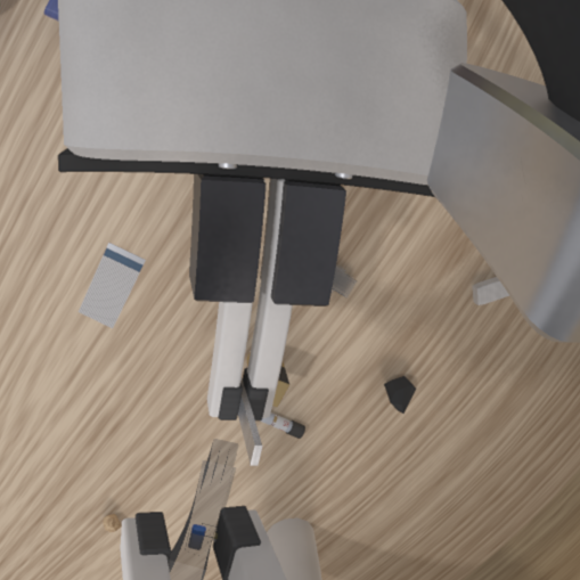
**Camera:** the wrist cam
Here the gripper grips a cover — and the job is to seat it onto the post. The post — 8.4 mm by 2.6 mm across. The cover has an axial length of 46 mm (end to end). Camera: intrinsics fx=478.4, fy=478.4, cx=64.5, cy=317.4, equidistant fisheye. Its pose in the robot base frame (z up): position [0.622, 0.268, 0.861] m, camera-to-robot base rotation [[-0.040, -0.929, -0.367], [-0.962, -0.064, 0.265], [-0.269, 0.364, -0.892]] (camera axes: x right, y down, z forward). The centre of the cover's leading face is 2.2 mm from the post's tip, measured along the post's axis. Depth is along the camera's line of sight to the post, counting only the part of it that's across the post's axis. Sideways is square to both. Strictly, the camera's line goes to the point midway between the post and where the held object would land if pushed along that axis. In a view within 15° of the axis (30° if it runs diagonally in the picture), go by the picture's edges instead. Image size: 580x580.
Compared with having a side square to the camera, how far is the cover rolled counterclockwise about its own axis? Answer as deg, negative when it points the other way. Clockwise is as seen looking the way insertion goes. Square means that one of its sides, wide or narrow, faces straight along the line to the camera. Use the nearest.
3

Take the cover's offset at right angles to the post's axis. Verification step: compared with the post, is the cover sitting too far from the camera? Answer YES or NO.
NO

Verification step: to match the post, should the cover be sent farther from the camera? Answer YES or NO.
YES

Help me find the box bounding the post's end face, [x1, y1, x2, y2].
[250, 445, 262, 465]

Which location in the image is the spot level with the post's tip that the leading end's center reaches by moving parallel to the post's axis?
(222, 451)

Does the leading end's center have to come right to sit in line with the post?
Yes

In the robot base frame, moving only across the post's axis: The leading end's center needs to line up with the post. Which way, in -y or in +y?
-y

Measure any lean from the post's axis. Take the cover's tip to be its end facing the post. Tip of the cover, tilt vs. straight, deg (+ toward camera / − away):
3°

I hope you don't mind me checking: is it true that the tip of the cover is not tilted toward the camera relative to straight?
No

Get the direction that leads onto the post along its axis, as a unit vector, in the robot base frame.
[0.02, 0.11, -0.99]

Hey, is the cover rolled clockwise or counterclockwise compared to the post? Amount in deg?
0°

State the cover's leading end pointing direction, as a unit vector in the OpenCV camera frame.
[0.43, -0.50, 0.75]

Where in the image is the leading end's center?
(223, 455)

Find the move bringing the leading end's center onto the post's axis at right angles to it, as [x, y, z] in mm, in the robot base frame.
[-1.9, -11.4, -1.3]

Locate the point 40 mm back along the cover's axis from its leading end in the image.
(189, 562)

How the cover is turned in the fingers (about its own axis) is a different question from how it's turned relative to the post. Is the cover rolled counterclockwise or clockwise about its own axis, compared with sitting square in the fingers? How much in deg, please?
Counterclockwise, 3°

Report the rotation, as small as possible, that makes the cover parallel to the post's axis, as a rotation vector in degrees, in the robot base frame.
[17, 9, 1]

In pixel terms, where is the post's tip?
(256, 455)

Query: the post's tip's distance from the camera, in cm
15.9 cm

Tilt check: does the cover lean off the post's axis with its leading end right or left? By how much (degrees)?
Right, 19°
